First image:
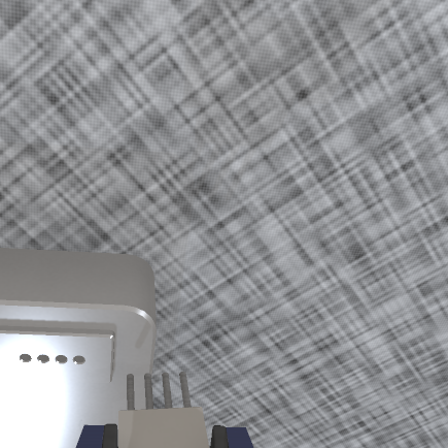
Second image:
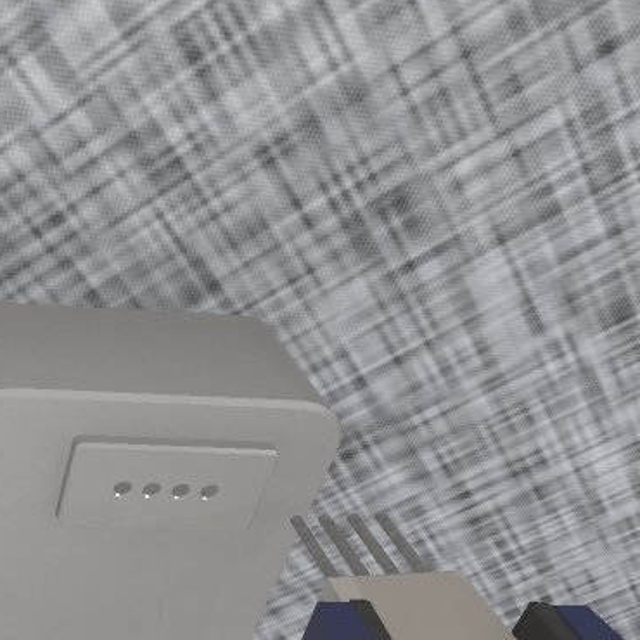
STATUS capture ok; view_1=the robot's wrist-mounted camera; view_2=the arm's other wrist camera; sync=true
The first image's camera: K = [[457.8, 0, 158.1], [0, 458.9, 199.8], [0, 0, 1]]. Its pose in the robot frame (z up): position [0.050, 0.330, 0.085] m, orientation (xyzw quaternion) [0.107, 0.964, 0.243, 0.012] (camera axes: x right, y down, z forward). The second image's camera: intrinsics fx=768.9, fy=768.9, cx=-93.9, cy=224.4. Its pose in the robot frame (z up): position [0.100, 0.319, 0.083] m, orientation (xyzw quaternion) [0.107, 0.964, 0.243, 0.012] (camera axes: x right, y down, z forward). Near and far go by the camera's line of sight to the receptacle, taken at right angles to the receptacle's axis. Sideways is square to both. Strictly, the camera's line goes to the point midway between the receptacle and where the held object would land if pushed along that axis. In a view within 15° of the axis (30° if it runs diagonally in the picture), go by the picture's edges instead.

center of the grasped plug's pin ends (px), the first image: (156, 375)
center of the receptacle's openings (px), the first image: (52, 359)
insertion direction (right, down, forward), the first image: [-0.03, -0.47, 0.88]
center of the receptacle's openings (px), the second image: (167, 491)
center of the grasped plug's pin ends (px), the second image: (338, 517)
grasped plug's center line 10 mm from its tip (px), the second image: (391, 593)
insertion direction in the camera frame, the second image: [-0.03, -0.47, 0.88]
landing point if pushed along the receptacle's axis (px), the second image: (331, 507)
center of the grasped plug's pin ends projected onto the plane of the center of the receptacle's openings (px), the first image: (156, 368)
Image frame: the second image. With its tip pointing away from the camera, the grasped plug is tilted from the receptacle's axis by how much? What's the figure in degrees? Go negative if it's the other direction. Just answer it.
-1
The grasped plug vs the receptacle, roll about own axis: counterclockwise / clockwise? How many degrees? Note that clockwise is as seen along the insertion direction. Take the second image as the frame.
3 deg counterclockwise
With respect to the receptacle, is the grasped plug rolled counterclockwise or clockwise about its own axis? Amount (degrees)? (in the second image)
3 deg counterclockwise
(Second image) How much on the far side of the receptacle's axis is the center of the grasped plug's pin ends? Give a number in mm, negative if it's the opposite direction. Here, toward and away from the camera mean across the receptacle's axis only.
13
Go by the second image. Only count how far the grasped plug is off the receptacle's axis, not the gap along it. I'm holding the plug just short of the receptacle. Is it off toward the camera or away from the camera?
It's off away from the camera.
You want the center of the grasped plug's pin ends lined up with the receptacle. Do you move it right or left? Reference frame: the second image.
left
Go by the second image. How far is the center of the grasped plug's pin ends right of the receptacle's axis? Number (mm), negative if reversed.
16
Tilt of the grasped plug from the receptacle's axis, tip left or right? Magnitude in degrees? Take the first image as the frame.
3 deg left
